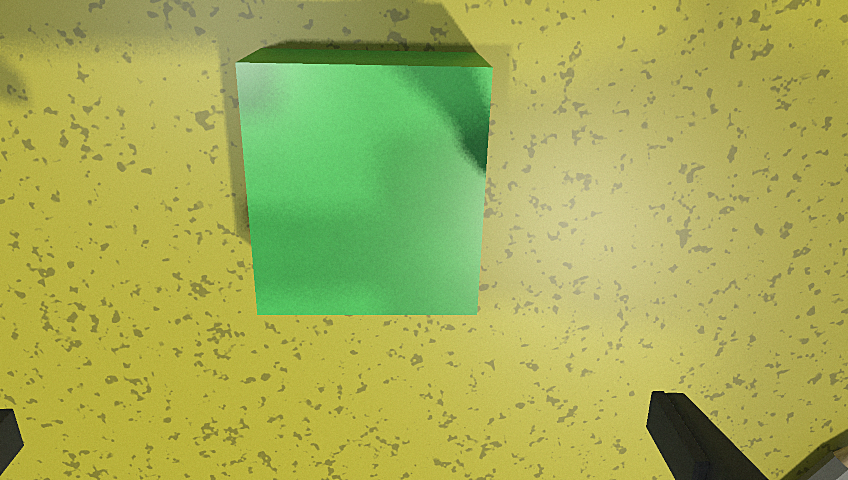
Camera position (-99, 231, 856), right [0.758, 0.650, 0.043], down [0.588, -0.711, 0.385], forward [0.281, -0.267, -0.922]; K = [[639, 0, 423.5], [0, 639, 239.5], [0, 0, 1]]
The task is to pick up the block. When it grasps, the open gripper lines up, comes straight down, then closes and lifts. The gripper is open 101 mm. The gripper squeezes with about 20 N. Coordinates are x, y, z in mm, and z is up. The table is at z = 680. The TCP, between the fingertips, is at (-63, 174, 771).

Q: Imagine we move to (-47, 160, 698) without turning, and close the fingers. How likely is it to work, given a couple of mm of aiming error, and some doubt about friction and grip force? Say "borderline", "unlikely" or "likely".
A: unlikely

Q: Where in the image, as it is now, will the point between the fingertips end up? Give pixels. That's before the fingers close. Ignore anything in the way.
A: (376, 309)
